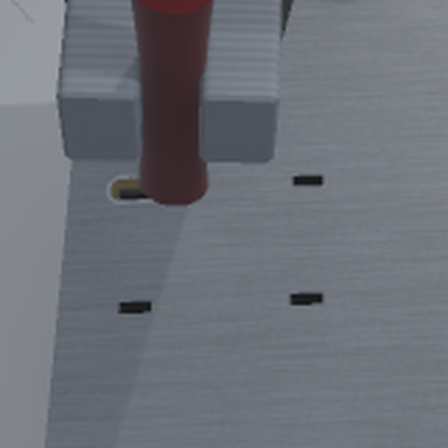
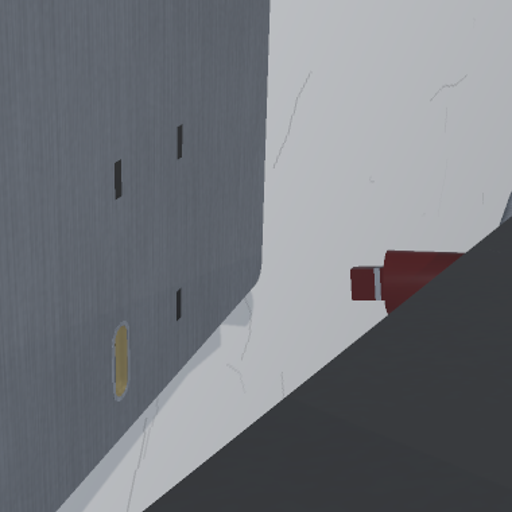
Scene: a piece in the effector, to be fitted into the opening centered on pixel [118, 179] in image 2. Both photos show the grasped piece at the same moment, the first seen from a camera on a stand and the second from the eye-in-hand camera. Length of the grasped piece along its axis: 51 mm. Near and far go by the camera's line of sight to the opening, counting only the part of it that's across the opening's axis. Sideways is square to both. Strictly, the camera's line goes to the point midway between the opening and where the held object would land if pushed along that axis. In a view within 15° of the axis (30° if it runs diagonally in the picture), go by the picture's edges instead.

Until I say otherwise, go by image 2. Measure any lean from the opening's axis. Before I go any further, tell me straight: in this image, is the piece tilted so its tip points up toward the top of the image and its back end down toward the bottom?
No
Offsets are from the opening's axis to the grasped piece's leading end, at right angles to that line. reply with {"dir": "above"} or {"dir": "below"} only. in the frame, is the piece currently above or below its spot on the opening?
{"dir": "below"}
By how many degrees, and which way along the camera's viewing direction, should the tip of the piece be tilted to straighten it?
3° toward the camera
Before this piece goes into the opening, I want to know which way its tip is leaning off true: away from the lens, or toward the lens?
Away from the lens
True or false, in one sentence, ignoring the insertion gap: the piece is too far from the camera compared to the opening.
True, it is too far from the camera.
